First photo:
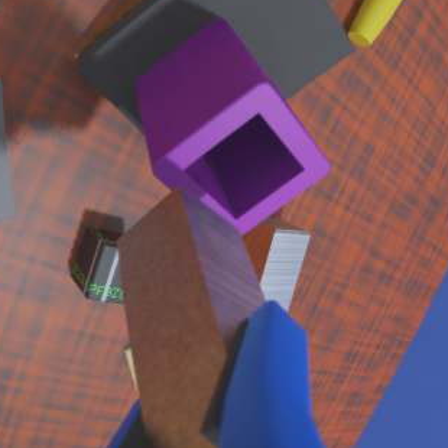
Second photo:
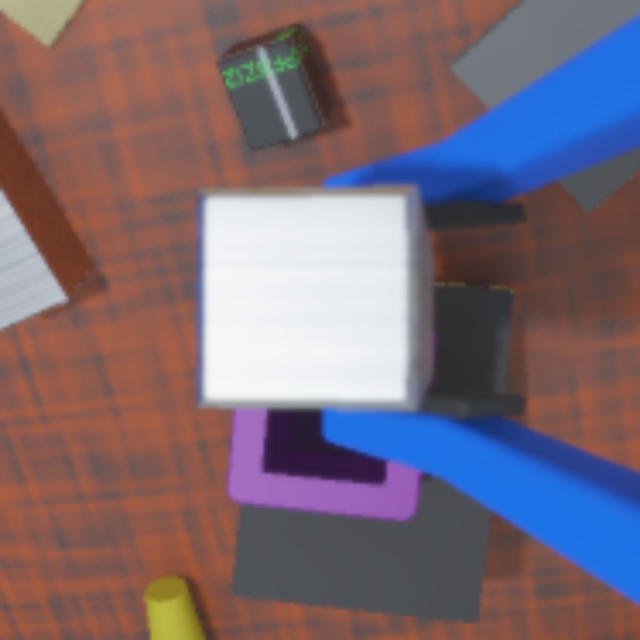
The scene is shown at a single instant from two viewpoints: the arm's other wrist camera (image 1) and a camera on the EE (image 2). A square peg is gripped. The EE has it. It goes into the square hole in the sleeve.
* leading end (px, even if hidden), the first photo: [177, 231]
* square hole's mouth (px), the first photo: [246, 169]
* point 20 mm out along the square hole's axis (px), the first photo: [269, 217]
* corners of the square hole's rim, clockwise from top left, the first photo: [183, 170], [259, 112], [305, 169], [236, 220]
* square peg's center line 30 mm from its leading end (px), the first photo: [202, 329]
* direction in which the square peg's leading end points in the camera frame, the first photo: [-0.35, -0.60, 0.72]
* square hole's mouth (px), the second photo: [328, 417]
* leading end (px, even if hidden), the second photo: [373, 315]
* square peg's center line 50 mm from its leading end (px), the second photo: [351, 309]
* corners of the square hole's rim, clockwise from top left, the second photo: [272, 349], [397, 360], [385, 485], [261, 472]
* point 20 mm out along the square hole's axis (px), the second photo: [317, 427]
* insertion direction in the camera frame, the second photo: [0.25, 0.00, 0.97]
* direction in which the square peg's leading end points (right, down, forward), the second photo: [0.25, 0.02, 0.97]
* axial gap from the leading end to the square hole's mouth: 13.0 mm
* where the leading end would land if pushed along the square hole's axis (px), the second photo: [377, 314]
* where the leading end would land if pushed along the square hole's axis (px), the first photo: [169, 199]
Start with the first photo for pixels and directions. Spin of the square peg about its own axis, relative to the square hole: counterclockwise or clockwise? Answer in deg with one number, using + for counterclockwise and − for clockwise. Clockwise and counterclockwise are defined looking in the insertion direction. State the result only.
+5
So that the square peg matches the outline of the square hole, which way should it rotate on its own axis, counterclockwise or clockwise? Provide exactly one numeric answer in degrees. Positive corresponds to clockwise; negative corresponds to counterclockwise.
+5
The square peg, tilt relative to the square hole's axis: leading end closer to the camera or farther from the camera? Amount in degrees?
closer, 1°
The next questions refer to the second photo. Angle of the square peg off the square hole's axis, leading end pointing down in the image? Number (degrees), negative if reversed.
+1
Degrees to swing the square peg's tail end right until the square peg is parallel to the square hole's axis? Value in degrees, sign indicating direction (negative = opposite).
0
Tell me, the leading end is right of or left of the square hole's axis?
right
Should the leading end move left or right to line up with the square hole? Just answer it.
left
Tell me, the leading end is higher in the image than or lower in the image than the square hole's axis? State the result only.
higher
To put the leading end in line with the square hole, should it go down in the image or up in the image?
down
